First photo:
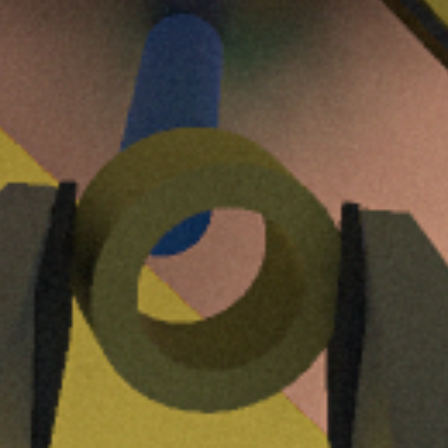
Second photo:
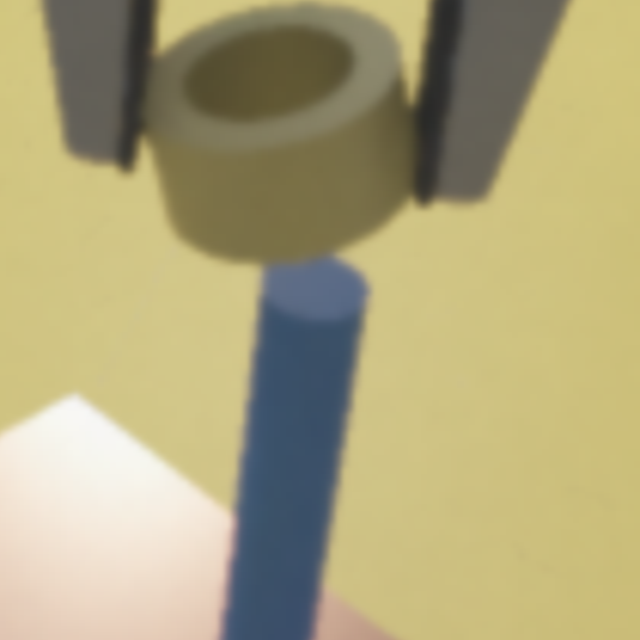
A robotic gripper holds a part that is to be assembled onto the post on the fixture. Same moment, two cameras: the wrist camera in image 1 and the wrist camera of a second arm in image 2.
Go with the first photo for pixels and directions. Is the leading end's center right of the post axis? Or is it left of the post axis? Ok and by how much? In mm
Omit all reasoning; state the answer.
3.2 mm right
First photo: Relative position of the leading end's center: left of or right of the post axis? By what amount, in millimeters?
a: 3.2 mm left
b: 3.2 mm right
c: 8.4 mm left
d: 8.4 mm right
b
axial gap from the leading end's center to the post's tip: 10.6 mm
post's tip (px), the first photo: (159, 207)
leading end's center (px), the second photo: (293, 187)
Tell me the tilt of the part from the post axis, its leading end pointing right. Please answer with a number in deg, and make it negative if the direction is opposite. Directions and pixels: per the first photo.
-16
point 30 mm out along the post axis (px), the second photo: (353, 3)
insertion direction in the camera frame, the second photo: [-0.12, 0.86, 0.50]
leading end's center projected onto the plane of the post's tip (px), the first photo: (191, 211)
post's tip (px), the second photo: (315, 285)
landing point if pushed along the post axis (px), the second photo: (281, 280)
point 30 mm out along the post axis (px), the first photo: (142, 318)
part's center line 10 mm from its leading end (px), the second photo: (273, 94)
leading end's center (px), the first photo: (187, 246)
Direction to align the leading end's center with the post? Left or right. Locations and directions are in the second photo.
right
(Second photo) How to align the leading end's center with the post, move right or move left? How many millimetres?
3.2 mm right
